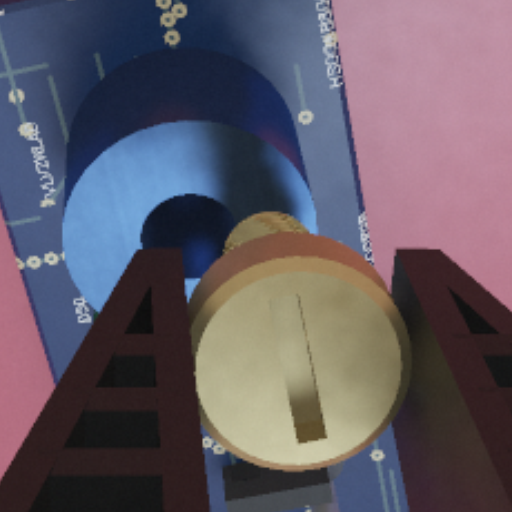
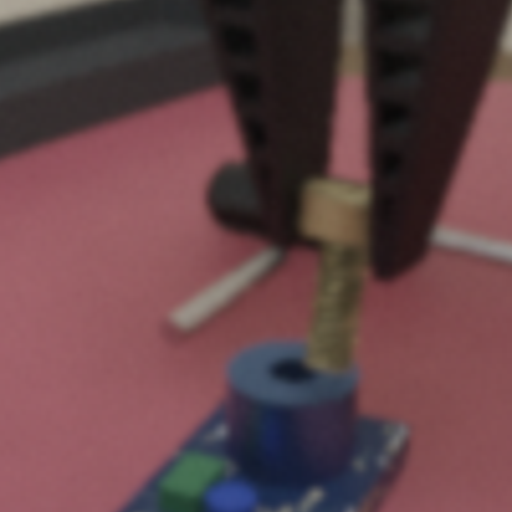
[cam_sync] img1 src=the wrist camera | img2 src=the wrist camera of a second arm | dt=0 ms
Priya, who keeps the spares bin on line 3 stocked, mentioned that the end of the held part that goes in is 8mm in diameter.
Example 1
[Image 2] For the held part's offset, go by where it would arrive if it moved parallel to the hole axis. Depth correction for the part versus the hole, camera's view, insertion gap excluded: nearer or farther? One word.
farther

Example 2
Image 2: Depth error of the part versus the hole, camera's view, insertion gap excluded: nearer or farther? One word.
nearer

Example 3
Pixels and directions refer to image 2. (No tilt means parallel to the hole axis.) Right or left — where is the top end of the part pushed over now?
It is pushed over to the right.

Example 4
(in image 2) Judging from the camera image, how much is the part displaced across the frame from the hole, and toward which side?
5.5 mm toward the right

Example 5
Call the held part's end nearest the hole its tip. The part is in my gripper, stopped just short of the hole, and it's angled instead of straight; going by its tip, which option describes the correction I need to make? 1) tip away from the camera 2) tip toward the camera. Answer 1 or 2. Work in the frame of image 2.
1

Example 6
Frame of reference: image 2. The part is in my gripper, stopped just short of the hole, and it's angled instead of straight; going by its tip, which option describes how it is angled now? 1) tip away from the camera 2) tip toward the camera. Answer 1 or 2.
2
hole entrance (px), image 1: (189, 237)
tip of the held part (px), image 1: (269, 255)
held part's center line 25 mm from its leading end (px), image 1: (294, 356)
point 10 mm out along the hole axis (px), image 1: (194, 298)
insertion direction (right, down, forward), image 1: [0.00, -0.54, 0.84]
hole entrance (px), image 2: (293, 370)
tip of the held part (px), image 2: (327, 365)
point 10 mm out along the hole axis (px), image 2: (295, 314)
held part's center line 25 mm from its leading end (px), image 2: (351, 207)
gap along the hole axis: 3.1 mm
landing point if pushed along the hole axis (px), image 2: (326, 382)
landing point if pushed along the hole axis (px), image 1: (266, 237)

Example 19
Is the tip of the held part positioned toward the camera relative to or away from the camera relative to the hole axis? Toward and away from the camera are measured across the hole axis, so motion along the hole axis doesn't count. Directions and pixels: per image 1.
away

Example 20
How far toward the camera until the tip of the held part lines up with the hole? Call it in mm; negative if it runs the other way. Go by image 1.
1.0
